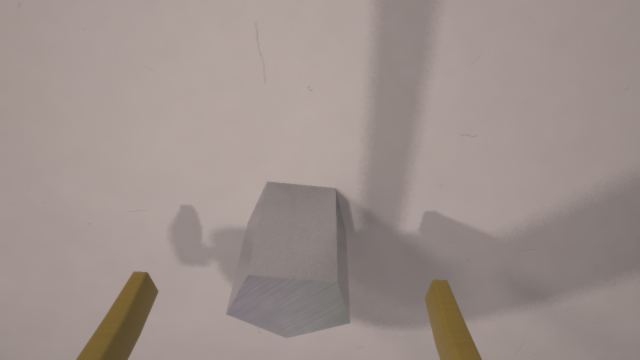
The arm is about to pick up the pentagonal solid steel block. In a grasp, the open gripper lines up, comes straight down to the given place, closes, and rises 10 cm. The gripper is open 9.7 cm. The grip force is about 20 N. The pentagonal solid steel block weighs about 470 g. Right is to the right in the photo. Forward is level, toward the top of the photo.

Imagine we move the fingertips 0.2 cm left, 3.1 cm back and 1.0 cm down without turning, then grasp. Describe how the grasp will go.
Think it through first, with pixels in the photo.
Open fingertips: (181, 301) and (404, 307)
Their height above the table: 2.9 cm
Way in: clear.
The fingers overlap it by 1.5 cm from their tips.
They meet a corner or a slope.
That's too steep for friction to hold.
Answer: It slips out as the fingers close.
